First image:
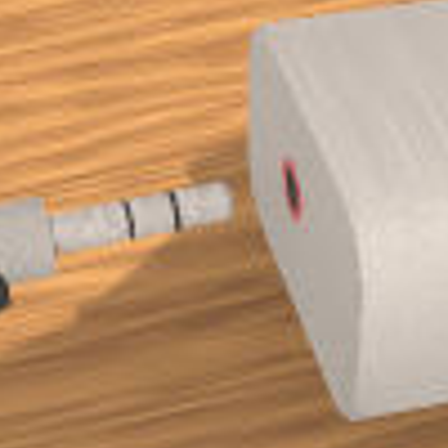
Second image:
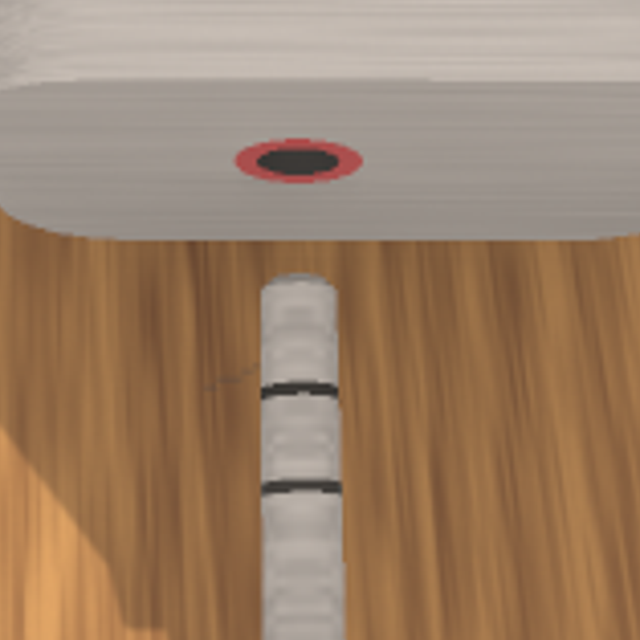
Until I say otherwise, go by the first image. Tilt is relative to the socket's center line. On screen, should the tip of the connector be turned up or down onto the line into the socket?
down

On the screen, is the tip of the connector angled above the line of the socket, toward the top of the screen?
Yes

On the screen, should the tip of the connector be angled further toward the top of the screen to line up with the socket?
No
